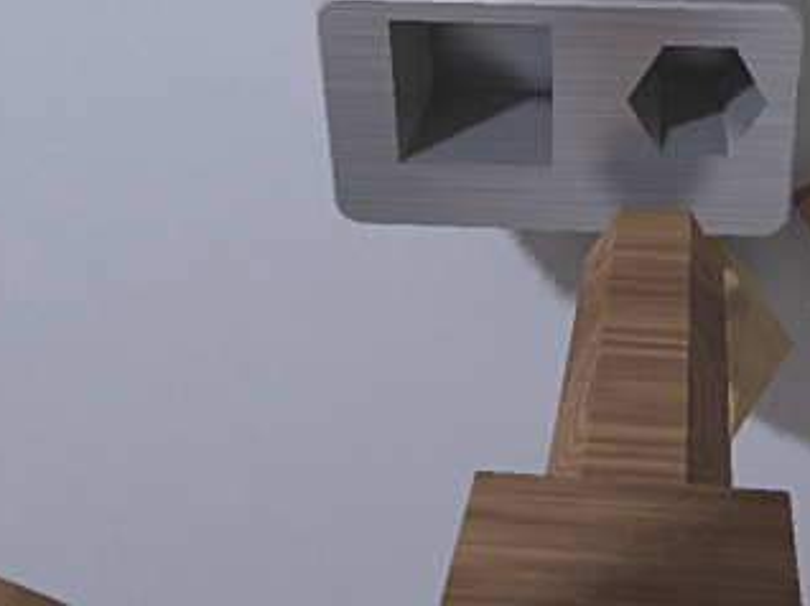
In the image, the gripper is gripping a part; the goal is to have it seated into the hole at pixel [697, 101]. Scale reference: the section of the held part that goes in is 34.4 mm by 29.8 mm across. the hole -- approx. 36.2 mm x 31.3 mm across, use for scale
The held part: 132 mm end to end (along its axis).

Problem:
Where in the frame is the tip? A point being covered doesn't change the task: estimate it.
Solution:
[654, 258]

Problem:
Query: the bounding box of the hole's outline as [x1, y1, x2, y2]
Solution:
[631, 45, 763, 155]

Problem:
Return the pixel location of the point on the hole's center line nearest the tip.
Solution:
[700, 141]

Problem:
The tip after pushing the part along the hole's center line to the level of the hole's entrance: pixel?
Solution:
[654, 212]

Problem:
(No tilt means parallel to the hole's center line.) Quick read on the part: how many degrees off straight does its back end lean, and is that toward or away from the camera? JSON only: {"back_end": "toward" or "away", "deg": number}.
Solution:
{"back_end": "toward", "deg": 2}

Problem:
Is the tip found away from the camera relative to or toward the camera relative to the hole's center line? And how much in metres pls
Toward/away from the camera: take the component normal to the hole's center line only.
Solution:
away, 0.0328 m

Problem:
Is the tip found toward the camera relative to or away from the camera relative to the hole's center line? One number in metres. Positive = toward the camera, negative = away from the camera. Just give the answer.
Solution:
-0.0328

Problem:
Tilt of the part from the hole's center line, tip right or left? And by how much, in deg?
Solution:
right, 2 degrees

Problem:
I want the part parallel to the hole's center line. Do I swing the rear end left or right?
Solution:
right

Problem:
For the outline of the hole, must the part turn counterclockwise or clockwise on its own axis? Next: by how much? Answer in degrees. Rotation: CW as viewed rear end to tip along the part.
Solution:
clockwise, 1 degree

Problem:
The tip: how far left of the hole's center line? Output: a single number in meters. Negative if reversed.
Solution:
+0.0125
